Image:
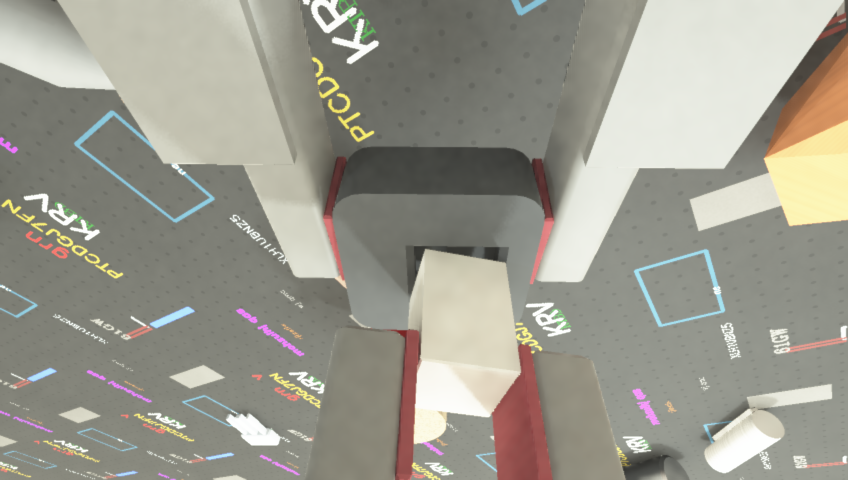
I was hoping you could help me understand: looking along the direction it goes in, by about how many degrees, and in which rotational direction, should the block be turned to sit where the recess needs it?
12° counterclockwise
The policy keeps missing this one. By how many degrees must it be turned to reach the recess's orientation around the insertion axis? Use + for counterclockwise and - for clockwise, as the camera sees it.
12°
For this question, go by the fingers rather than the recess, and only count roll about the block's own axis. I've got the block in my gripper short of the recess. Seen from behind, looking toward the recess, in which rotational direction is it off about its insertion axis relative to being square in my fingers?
Clockwise
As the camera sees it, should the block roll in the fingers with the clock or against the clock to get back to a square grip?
against the clock
